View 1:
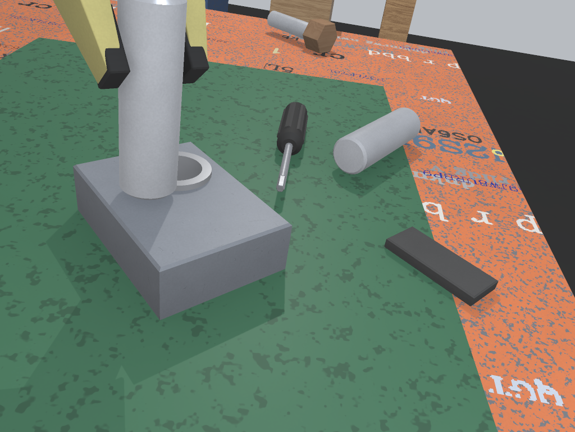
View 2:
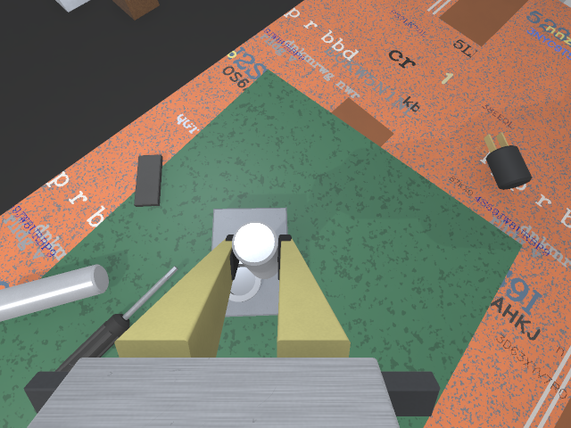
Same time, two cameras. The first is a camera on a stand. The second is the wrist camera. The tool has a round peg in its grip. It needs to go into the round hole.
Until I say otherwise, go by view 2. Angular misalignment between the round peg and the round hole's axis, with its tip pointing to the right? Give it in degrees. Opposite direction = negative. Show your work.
Tip at (264, 263)
50 mm back along its center line: (258, 250)
If it were straight, that would be at (262, 251)
The difference has a component of 3.9 px to the left
At about 1.82 px/mm, that's 3.9 / 1.82 = 2.1 mm
Its tail end leans asin(2.1 / 50) = 2° that way, so its tip points to the right
Answer: 2

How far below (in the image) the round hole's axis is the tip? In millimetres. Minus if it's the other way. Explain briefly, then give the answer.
Tip at (264, 263), round hole at (239, 279)
Gap along the axis ≈ 0.6 mm
Pushed straight in, it lands at (264, 263)
Its miss has a component of 15.7 px toward the top of the picture
Scale that way ≈ 1.42 px/mm
Offset = 15.7 / 1.42 = 11.1 mm
Answer: -11.1

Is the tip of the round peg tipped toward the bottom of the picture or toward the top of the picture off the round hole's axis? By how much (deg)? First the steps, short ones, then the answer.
Tip at (264, 263)
50 mm back along its center line: (258, 250)
If it were straight, that would be at (262, 251)
The difference has a component of 0.1 px toward the top of the picture
At about 1.8 px/mm, that's 0.1 / 1.8 = 0.1 mm
Its tail end leans asin(0.1 / 50) = 0° that way
Answer: 0 deg
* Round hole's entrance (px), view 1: (176, 167)
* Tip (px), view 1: (148, 187)
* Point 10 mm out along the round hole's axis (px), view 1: (176, 146)
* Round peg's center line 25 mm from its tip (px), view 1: (149, 128)
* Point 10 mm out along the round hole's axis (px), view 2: (238, 278)
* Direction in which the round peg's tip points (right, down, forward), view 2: [0.00, 0.31, 0.95]
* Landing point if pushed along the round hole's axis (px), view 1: (148, 188)
